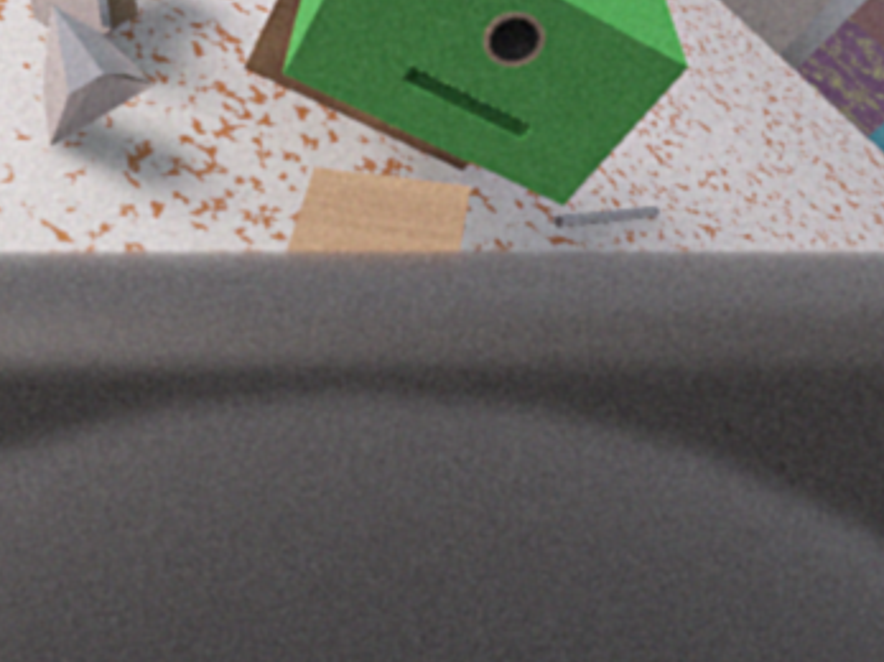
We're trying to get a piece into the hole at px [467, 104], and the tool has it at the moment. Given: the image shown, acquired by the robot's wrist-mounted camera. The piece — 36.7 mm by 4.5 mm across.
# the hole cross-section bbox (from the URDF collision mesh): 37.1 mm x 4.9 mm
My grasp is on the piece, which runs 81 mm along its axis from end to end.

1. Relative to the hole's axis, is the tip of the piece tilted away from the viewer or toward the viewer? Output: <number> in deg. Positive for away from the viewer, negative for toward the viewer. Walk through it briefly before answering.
Tip at (391, 182)
20 mm back along its center line: (375, 244)
If it were straight, that would be at (386, 239)
The difference has a component of 5.4 px away from the viewer
At about 3.4 px/mm, that's 5.4 / 3.4 = 1.6 mm
Its back end leans asin(1.6 / 20) = 5° that way, so its tip points toward the viewer
Answer: -5
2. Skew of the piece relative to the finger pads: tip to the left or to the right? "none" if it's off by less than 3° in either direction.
right
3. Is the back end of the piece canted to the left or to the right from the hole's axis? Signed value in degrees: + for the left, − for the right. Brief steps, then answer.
Tip at (391, 182)
20 mm back along its center line: (375, 244)
If it were straight, that would be at (386, 239)
The difference has a component of 11.0 px to the left
At about 4.57 px/mm, that's 11.0 / 4.57 = 2.4 mm
Its back end leans asin(2.4 / 20) = 7° that way, so its tip points to the right
Answer: 7
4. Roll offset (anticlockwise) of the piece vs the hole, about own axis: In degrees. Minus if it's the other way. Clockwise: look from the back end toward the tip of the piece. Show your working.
Across its tip, its midline runs from (314, 173) to (469, 193)
Matched to the hole, that would run from (321, 147) to (458, 217)
So it's rolled about 27° anticlockwise
Answer: 27
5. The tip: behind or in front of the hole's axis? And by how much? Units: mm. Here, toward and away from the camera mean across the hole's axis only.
2.5 mm in front
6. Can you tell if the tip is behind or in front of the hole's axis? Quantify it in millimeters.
2.5 mm in front
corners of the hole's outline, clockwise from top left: (410, 66), (532, 126), (521, 139), (401, 80)
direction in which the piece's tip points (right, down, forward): [0.20, -0.75, 0.63]
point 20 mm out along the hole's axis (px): (468, 149)
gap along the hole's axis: 37.2 mm
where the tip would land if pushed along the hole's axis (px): (398, 94)
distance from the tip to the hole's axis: 18.3 mm
